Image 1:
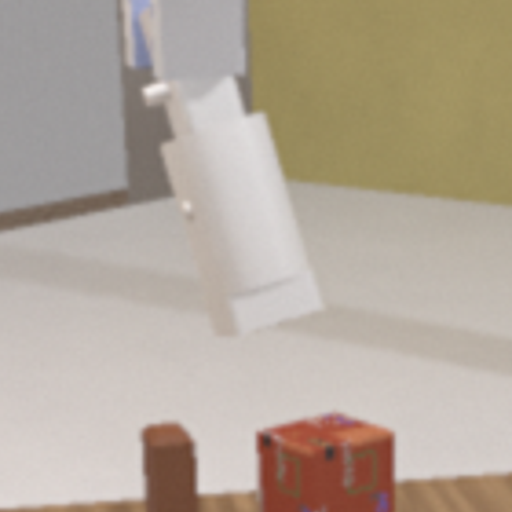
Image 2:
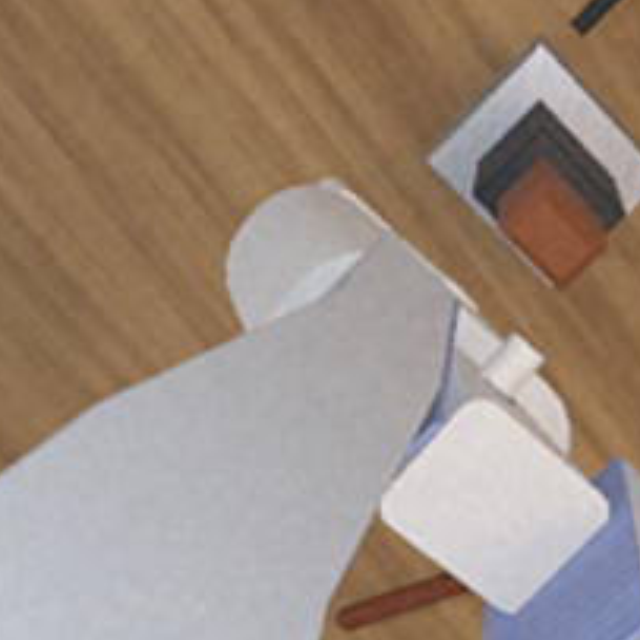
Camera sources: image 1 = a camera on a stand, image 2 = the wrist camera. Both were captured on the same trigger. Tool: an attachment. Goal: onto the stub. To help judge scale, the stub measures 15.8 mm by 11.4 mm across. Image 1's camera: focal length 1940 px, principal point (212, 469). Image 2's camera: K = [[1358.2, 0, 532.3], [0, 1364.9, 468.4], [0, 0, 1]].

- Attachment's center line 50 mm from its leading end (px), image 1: (210, 129)
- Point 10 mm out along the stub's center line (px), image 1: (165, 392)
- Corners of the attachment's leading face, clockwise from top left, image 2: (329, 171), (463, 292), (363, 404), (224, 291)
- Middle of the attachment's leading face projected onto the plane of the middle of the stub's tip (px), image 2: (368, 244)

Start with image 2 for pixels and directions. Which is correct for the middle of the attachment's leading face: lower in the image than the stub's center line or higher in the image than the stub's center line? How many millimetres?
Lower, 0.5 mm

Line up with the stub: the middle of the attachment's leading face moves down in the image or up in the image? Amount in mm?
Up, 0.5 mm

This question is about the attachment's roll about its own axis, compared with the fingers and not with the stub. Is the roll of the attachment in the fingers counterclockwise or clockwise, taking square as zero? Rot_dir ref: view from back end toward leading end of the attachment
Counterclockwise
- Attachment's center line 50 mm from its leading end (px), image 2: (422, 401)

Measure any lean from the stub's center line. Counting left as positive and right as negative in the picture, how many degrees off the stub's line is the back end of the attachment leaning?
-16.9°

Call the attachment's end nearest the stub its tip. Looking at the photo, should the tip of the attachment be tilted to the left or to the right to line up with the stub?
To the right.
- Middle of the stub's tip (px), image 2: (552, 240)
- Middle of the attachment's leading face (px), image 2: (347, 292)
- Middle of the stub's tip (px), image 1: (167, 428)
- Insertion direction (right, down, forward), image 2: [-0.01, -0.38, 0.92]

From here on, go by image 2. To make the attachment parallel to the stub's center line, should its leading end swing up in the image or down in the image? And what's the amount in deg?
Down, 0.2 degrees

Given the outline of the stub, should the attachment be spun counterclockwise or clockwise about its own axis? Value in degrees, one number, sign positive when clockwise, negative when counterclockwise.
1.1

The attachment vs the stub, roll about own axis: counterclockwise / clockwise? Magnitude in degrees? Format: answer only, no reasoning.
Counterclockwise, 1.1 degrees
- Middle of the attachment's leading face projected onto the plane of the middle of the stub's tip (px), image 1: (272, 441)
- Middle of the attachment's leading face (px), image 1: (268, 322)
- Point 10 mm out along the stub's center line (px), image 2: (554, 254)
